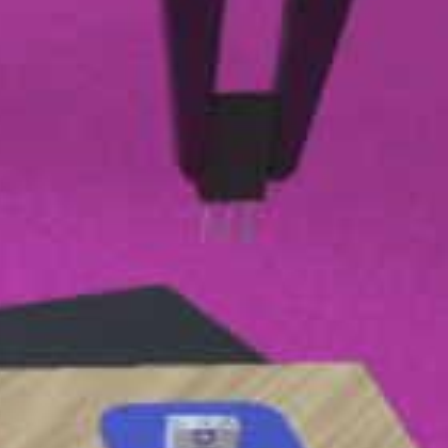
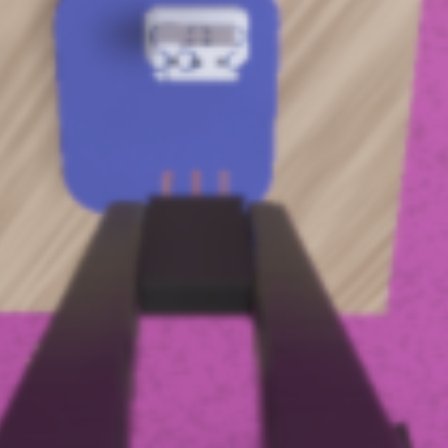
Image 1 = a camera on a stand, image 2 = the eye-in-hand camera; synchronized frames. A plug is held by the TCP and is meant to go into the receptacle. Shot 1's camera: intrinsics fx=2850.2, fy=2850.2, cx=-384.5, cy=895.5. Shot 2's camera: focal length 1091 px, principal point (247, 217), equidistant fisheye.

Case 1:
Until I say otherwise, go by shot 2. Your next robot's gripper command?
It's lined up and straight, so guide it straight in.
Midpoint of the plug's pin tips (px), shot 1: (224, 244)
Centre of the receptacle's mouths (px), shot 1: (203, 422)
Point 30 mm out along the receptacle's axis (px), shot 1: (222, 267)
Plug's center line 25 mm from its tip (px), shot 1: (240, 107)
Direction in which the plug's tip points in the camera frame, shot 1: [0.01, 0.83, 0.56]
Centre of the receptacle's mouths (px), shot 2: (196, 62)
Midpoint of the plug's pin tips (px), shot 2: (195, 173)
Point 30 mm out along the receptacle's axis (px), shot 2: (195, 157)
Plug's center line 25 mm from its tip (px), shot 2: (196, 291)
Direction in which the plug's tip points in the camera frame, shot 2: [-0.04, -0.53, 0.85]
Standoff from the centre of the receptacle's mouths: 34.3 mm
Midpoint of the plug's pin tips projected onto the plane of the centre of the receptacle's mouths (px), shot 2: (196, 62)
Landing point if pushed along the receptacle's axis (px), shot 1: (203, 421)
